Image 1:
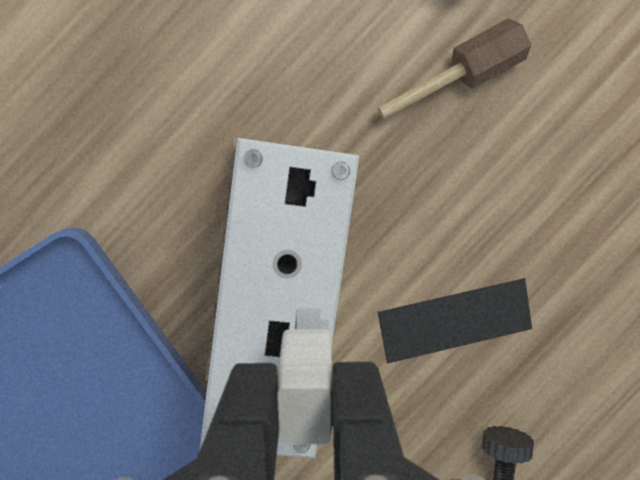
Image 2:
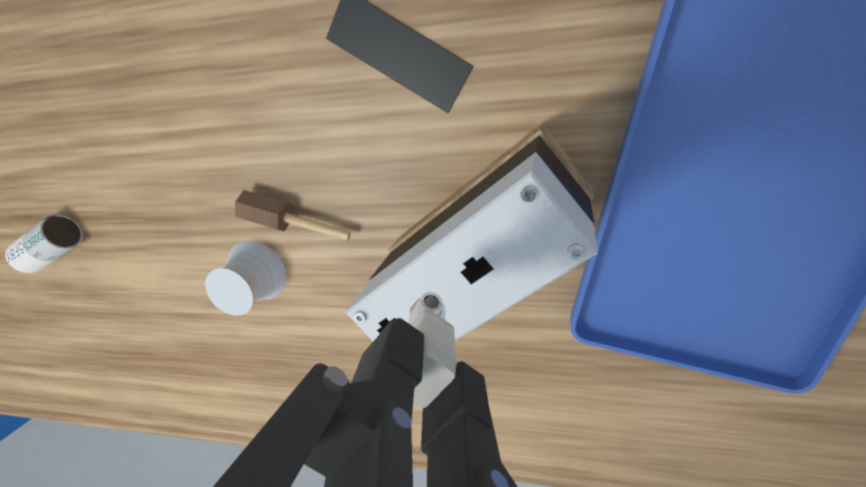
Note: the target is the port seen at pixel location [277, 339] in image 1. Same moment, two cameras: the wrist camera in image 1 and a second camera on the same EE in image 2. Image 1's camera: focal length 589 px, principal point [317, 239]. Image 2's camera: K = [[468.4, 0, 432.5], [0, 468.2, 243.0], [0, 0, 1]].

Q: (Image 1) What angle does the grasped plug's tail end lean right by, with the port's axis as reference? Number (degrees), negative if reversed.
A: -10

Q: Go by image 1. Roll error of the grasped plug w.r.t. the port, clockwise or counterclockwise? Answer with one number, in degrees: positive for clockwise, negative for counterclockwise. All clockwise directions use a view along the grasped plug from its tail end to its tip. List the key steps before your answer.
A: Across its tip, its midline runs from [293, 327] to [324, 326]
Matched to the port, that would run from [293, 324] to [324, 329]
So it's rolled about 10° counterclockwise
Final answer: -10

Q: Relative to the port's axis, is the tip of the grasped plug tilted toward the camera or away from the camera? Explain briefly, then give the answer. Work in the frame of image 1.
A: If it were straight, the grasped plug would be seen about 18° from end-on
It's seen about 28° from end-on
Its tail end leans 28 - 18 = 10° away from the camera, so its tip points toward the camera
Final answer: toward

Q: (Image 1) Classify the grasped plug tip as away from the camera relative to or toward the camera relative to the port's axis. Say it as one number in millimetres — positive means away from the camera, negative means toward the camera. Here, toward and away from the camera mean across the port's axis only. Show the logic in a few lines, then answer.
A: Image 1: tip at [309, 327], port at [277, 339]
Image 2: tip at [427, 311], port at [476, 270]
Let g be the gap along the axis, d the offset away from image 1's camera, and s the offset to the right in image 1
s ≈ 10.0 mm
In image 1 it looks -1.4 mm out along the axis: 0.31 g + 0.95 d - 0.08 s = -1.4
In image 2 it looks 19.0 mm out along the axis: 0.47 g - 0.87 d - 0.15 s = 19.0
Solving: g = 26.5 mm, d = -9.3 mm
Final answer: -9.3

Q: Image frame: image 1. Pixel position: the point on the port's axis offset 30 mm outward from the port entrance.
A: [283, 372]

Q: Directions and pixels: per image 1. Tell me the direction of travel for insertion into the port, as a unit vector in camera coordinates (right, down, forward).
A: [-0.13, -0.14, 0.98]

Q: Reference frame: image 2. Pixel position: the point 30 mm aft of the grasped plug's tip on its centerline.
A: [425, 360]

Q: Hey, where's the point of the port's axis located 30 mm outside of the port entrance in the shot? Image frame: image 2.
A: [462, 310]

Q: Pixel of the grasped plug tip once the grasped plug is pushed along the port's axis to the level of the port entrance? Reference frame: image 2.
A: [444, 276]

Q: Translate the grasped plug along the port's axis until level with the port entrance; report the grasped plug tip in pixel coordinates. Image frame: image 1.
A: [299, 303]

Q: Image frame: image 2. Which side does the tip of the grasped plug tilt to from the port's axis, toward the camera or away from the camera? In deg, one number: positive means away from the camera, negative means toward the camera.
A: 8

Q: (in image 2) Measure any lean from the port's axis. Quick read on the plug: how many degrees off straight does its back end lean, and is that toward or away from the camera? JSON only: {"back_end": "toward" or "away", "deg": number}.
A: {"back_end": "toward", "deg": 8}
